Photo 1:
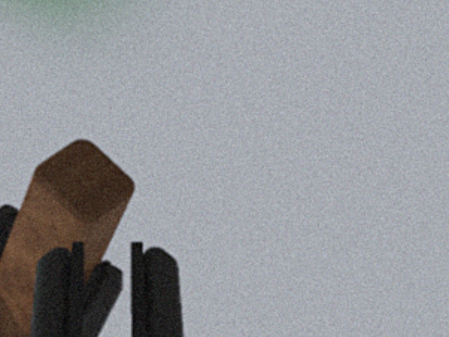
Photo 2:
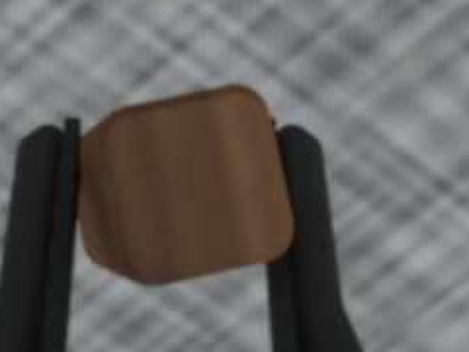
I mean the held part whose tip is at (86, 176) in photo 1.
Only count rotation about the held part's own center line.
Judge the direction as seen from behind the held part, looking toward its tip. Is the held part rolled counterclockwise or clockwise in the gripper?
Counterclockwise
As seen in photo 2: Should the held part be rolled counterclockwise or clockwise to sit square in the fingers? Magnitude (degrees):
Clockwise, 12.0°
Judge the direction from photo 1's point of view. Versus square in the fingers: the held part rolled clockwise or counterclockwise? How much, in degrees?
Clockwise, 12.0°
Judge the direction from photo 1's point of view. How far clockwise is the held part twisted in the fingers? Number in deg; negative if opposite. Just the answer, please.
12.0
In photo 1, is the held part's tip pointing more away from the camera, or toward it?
Toward
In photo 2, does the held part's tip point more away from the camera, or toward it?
Away
